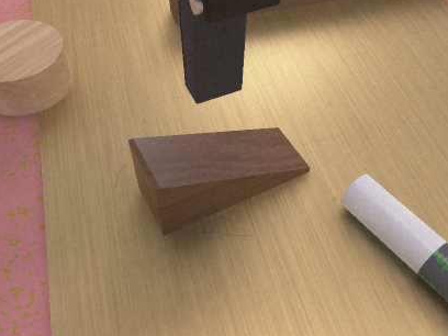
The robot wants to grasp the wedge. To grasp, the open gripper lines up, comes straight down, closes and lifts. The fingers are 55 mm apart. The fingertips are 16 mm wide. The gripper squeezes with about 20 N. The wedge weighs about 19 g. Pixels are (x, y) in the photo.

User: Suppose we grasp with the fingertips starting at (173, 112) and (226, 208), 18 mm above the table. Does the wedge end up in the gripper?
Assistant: Yes
